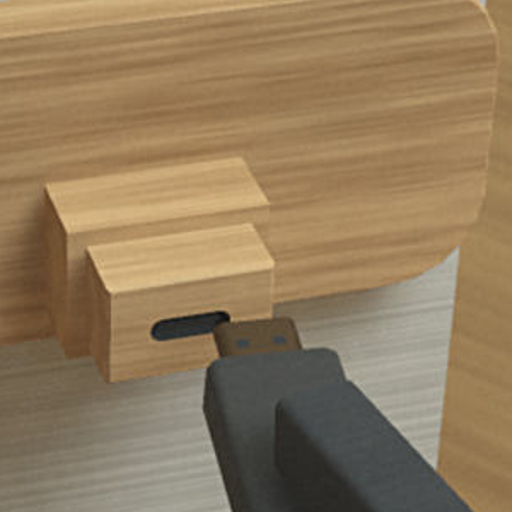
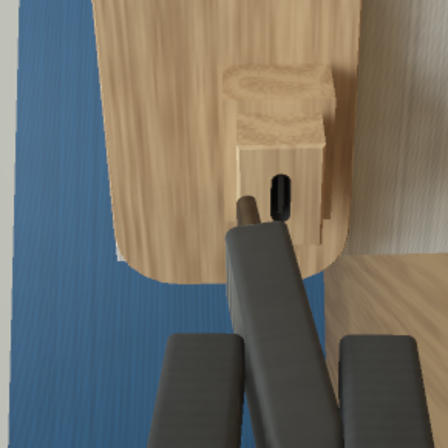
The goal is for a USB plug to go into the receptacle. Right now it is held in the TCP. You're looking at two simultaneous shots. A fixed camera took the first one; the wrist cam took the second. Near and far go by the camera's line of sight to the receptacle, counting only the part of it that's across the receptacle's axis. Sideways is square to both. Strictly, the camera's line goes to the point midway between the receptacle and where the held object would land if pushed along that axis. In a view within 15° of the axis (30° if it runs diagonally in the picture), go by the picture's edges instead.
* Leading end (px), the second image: (246, 217)
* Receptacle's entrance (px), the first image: (190, 325)
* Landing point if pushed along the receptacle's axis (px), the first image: (227, 281)
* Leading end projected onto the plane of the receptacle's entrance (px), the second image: (245, 177)
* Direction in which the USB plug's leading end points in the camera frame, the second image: [-0.21, -0.54, 0.81]
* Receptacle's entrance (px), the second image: (280, 198)
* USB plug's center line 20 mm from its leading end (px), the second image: (276, 347)
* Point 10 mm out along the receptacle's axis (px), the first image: (220, 383)

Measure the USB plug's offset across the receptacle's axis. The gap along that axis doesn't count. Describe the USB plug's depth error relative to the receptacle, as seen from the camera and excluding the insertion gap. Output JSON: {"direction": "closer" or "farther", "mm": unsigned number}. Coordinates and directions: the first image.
{"direction": "closer", "mm": 2.8}
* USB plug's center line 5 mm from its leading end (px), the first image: (264, 363)

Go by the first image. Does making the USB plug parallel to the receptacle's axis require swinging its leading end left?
Yes

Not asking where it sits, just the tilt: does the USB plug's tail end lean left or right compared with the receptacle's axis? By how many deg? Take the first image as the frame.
9 degrees left

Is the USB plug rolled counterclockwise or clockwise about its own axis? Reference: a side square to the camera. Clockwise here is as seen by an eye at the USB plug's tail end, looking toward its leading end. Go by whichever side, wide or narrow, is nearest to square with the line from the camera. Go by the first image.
Clockwise

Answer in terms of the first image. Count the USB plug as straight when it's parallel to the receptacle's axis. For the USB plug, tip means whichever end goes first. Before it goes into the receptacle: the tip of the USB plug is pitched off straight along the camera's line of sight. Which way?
Toward the lens
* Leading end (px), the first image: (252, 326)
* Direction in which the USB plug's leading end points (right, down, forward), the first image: [-0.18, -0.65, 0.74]
